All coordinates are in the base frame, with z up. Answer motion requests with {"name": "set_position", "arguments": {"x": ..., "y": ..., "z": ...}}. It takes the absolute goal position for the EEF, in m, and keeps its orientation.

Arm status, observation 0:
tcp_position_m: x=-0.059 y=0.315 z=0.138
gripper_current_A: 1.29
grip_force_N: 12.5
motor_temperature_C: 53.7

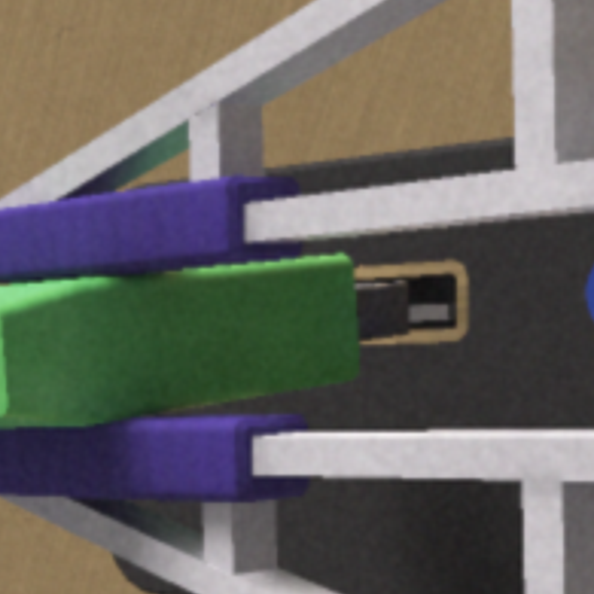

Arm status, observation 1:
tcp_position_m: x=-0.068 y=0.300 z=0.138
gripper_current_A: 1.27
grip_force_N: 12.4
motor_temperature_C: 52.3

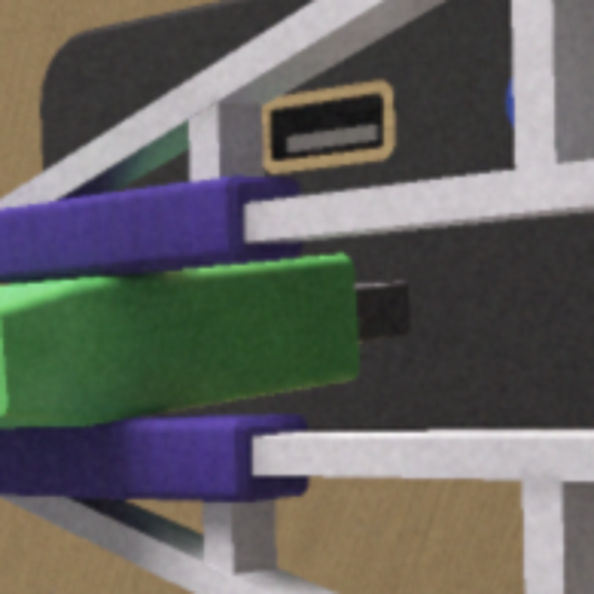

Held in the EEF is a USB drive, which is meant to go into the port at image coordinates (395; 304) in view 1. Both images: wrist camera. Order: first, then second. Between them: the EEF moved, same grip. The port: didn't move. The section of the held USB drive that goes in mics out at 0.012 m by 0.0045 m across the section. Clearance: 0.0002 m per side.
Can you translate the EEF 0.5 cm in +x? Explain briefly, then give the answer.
Now at x=-0.068 y=0.300 z=0.138
Move by x=0.005 y=0.000 z=0.000
x: -0.068 + 0.005 = -0.063
y: 0.300 + 0.000 = 0.300
z: 0.138 + 0.000 = 0.138
So: {"name": "set_position", "arguments": {"x": -0.063, "y": 0.300, "z": 0.138}}
